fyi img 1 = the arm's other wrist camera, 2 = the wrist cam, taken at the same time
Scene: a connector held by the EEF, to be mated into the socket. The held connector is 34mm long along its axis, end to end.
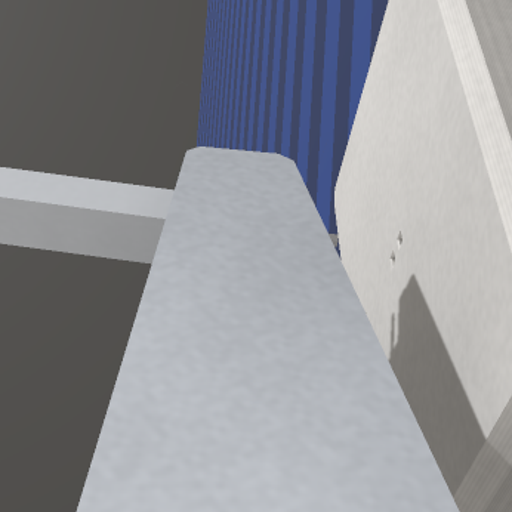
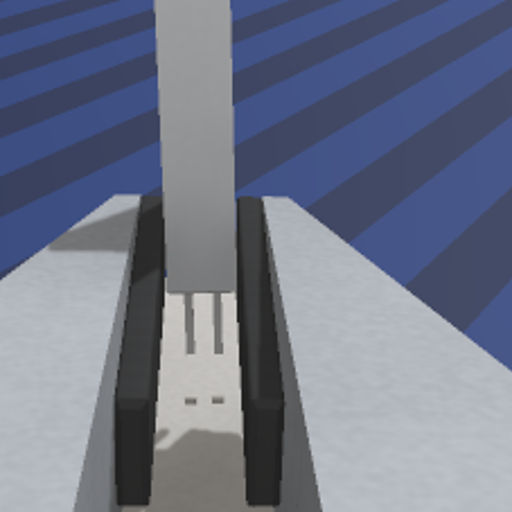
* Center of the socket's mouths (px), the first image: (396, 250)
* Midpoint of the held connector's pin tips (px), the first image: (335, 250)
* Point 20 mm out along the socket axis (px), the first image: (171, 230)
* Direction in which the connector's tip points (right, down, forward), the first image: [0.99, 0.13, -0.01]
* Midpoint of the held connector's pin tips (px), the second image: (204, 352)
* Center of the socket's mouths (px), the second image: (204, 400)
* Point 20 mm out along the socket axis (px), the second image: (206, 203)
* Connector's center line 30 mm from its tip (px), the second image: (193, 20)
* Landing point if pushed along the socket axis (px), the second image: (204, 404)
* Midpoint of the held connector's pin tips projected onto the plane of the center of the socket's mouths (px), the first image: (397, 255)

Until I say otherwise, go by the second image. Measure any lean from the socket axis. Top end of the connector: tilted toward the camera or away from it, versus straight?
Away

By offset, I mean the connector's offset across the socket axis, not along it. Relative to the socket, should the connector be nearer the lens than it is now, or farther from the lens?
Farther

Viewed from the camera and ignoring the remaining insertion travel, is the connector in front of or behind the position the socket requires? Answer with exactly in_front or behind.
in_front

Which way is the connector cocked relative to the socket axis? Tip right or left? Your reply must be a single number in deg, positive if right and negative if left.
+2

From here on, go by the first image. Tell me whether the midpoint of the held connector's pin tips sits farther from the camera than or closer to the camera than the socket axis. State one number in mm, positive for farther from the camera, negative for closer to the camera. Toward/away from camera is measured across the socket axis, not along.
0

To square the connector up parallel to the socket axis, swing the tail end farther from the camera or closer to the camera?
Closer

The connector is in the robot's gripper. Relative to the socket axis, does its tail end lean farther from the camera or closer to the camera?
Farther
